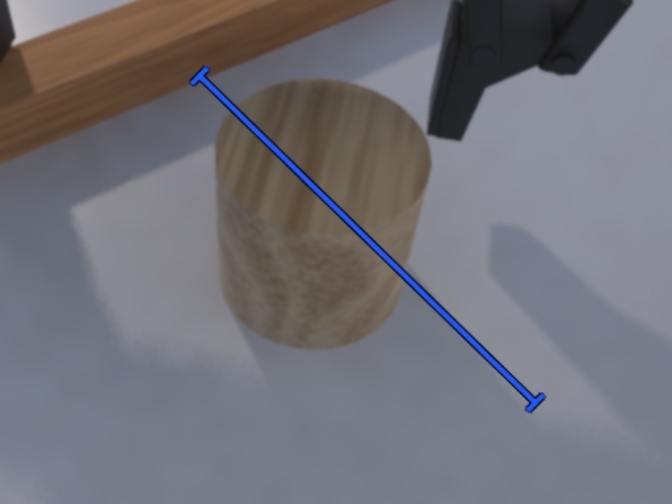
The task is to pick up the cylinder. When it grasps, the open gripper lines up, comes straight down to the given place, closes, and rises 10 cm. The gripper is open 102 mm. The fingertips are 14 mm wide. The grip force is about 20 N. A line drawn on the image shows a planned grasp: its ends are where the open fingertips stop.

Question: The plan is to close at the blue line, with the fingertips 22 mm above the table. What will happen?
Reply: It's held firmly, and lifts cleanly.
